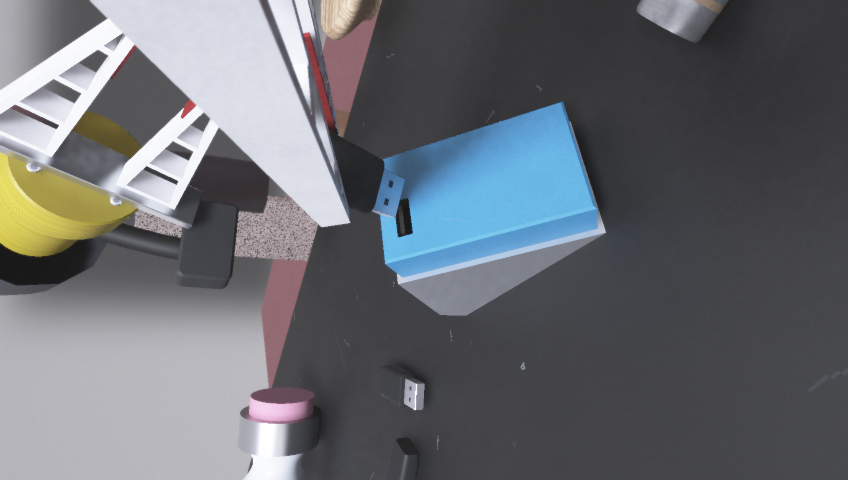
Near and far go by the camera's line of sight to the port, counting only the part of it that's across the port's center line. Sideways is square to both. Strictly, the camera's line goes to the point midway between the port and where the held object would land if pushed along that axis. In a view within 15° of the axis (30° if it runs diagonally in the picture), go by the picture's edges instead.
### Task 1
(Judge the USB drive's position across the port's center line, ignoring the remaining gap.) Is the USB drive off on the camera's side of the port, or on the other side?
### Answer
the other side
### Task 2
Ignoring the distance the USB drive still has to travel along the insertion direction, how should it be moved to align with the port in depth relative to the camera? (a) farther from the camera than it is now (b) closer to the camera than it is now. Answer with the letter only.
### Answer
b
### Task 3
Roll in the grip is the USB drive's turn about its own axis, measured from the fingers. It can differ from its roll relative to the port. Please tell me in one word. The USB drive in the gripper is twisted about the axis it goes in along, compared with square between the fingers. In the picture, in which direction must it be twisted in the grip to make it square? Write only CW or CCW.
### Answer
CCW
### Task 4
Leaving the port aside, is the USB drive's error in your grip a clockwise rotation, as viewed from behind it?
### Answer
Yes
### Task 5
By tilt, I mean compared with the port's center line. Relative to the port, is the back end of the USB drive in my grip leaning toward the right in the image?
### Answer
No
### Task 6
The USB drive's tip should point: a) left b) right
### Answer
a
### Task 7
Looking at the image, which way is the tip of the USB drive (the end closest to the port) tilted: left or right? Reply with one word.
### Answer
right
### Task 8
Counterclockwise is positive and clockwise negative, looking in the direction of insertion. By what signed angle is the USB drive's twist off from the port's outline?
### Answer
-28°
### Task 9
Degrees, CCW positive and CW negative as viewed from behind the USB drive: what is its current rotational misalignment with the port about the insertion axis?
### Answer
-28°
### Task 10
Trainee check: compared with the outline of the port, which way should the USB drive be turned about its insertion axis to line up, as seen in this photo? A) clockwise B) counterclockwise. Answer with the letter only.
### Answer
B
